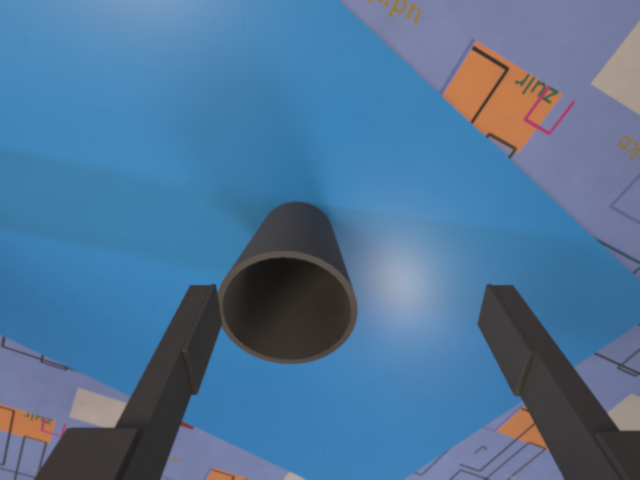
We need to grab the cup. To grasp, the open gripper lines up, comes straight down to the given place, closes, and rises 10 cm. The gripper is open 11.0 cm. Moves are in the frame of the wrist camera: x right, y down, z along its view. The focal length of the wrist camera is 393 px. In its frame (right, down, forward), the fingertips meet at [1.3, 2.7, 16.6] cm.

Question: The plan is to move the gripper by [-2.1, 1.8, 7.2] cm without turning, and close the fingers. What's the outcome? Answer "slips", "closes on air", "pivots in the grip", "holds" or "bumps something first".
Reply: holds

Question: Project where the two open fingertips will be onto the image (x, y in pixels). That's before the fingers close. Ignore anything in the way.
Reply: [214, 314] and [396, 314]

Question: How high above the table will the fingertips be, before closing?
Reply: 6.7 cm

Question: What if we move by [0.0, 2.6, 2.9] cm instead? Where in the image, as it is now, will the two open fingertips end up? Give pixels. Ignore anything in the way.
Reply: [234, 346] and [456, 347]
